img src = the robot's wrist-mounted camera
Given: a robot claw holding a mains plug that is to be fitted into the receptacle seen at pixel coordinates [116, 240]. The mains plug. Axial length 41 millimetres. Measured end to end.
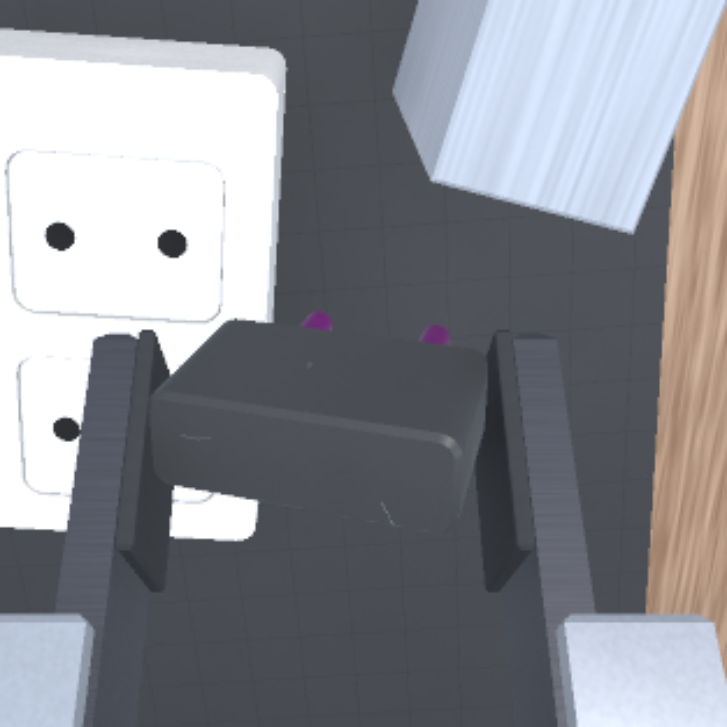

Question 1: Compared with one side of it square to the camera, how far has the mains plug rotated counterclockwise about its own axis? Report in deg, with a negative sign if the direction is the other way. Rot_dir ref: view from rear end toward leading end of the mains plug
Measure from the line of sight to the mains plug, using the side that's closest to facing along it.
27
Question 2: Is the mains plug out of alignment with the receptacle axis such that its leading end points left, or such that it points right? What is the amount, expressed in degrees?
right, 16°
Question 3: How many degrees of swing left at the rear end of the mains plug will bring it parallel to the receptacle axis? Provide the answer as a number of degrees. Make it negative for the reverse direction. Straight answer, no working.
-16
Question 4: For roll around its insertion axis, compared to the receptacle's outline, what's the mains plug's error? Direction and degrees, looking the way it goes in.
Counterclockwise 4°
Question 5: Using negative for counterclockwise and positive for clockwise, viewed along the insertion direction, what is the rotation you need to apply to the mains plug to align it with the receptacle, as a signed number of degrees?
+4°
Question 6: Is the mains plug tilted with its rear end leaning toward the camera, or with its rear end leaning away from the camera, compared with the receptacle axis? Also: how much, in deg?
away, 5°
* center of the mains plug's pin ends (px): (377, 329)
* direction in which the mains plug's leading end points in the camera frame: [0.29, -0.35, 0.89]
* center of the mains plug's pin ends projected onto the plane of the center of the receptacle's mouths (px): (373, 296)
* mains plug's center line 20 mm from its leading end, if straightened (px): (385, 387)
